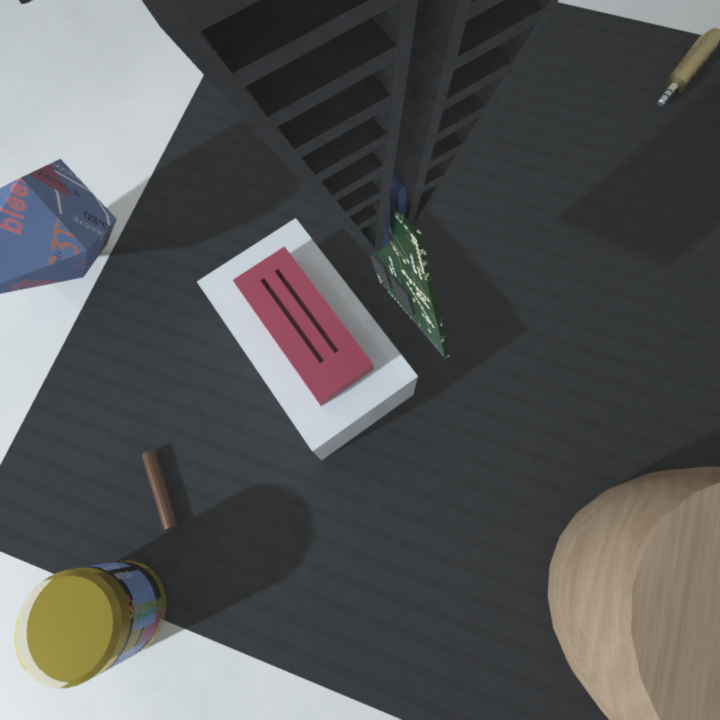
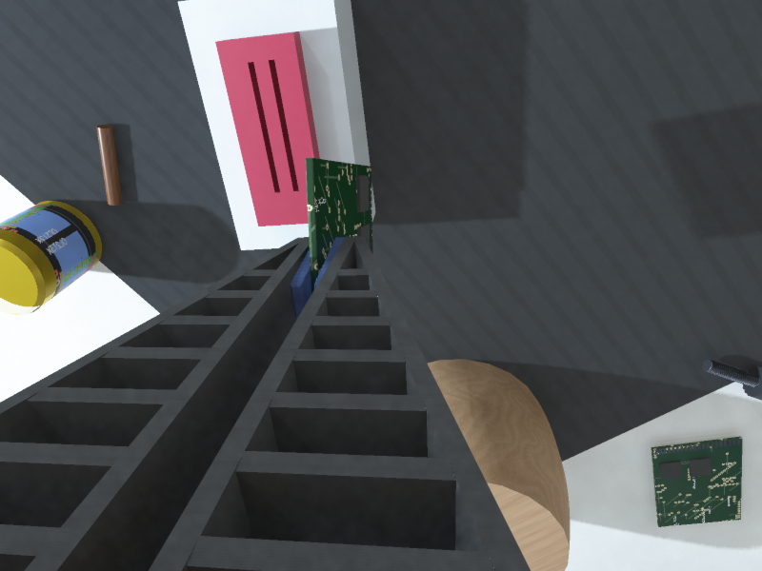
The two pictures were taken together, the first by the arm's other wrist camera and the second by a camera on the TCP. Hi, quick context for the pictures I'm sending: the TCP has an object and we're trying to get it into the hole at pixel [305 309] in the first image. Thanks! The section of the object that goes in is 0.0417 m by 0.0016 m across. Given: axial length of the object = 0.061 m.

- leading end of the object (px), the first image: (412, 317)
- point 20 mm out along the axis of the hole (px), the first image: (298, 289)
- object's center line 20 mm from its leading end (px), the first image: (402, 283)
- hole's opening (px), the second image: (284, 129)
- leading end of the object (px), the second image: (370, 233)
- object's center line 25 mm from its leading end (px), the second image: (352, 242)
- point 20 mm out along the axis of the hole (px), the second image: (266, 144)
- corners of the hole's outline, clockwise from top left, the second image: (268, 60), (274, 59), (299, 191), (293, 191)
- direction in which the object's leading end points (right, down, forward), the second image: [0.17, -0.19, 0.97]
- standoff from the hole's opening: 17 mm
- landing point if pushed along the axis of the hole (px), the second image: (376, 214)
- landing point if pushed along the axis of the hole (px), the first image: (410, 332)
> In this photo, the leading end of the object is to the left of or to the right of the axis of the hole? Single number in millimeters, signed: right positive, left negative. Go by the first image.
39
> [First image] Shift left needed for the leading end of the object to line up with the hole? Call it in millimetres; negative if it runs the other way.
39
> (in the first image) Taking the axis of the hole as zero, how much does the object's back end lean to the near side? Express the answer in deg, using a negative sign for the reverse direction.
-14
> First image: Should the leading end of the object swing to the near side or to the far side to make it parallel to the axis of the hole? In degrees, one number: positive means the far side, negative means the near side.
14
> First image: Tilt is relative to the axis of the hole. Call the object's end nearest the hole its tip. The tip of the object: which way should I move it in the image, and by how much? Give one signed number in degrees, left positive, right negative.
10°
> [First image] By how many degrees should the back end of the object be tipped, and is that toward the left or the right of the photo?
10°, toward the right.
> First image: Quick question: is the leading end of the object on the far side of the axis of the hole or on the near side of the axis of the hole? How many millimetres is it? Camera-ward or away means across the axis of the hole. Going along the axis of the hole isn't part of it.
15 mm to the near side
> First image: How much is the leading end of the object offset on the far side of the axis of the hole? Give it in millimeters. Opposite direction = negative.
-15
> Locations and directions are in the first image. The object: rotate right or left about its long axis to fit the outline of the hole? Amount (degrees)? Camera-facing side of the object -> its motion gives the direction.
3° right
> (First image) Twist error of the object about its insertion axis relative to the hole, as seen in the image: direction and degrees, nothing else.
clockwise 3°
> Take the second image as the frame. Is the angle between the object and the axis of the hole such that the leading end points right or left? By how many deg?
4° right
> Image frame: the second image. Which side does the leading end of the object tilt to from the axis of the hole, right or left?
right
